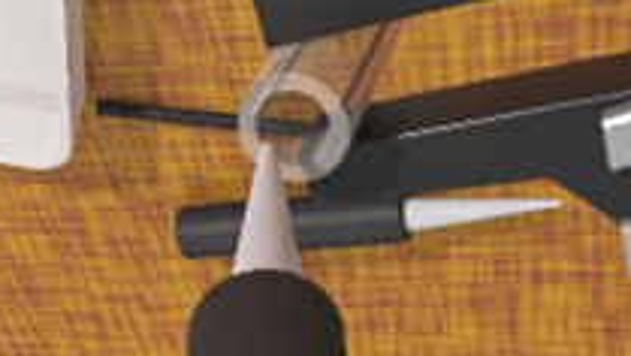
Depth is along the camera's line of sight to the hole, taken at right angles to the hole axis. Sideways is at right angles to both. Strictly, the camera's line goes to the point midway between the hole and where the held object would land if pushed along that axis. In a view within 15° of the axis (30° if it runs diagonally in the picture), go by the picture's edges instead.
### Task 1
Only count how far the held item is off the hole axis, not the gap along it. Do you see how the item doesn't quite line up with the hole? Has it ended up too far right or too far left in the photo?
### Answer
It's ended up too far left.
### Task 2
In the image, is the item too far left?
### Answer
Yes
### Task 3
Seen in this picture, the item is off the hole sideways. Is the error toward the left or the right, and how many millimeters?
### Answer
Toward the left, 1.3 mm
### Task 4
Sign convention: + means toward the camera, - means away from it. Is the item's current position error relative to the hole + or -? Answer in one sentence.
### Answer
The error is -.
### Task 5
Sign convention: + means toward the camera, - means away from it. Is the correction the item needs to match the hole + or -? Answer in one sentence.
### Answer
The correction is +.
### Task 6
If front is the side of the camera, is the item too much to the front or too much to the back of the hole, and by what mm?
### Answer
Too much to the back, 0.8 mm.
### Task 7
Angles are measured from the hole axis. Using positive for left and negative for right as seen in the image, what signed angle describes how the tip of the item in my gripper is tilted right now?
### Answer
12°
